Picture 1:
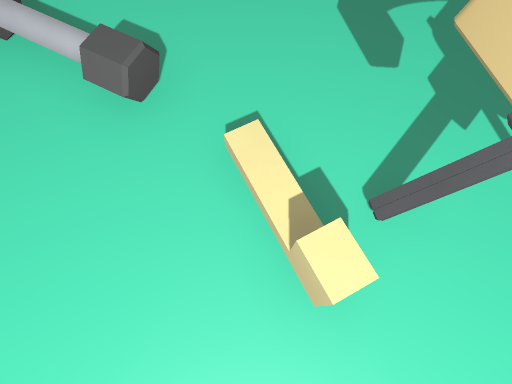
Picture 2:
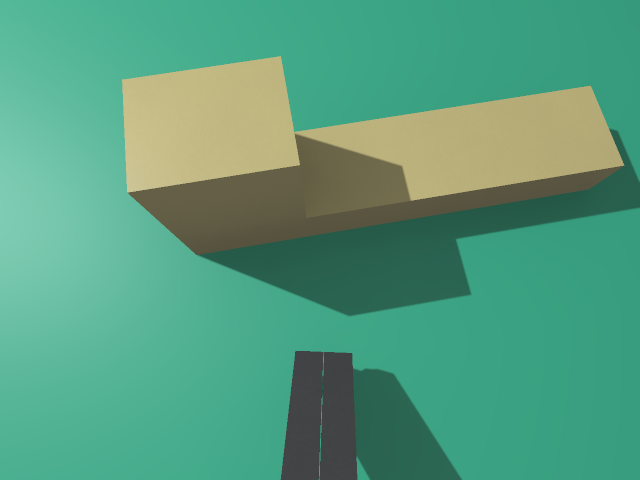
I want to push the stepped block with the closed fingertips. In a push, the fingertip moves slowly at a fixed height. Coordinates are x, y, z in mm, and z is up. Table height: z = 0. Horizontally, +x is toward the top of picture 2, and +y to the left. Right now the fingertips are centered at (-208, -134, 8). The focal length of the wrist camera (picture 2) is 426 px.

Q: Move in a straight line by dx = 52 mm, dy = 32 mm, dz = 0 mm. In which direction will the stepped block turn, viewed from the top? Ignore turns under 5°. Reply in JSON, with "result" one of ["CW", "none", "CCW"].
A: {"result": "CW"}
